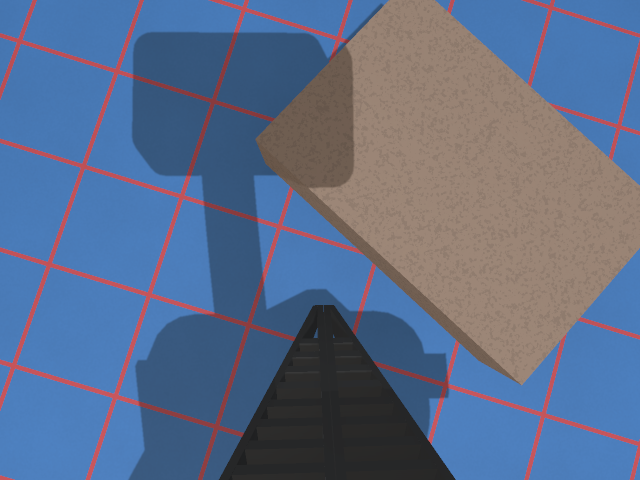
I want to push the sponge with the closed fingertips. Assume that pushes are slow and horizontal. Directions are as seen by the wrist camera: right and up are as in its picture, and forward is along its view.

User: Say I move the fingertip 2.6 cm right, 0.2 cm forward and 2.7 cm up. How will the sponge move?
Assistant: It slides along with almost no turn.

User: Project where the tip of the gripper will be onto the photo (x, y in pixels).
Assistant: (411, 222)
